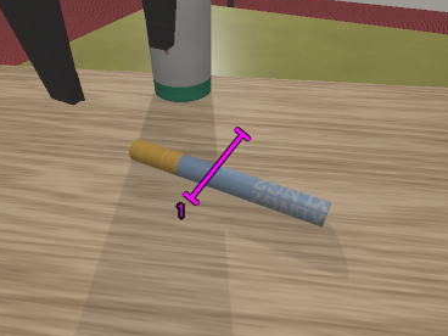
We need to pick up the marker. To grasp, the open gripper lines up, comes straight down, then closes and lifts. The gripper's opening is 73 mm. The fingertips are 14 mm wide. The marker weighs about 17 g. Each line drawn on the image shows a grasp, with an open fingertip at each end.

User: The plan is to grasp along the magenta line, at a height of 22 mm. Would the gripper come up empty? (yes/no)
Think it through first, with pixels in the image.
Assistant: Open fingertips: [191, 198] and [242, 134]
Way in: clear.
Between the pads: nothing. They close 6 mm short of it.
Answer: yes
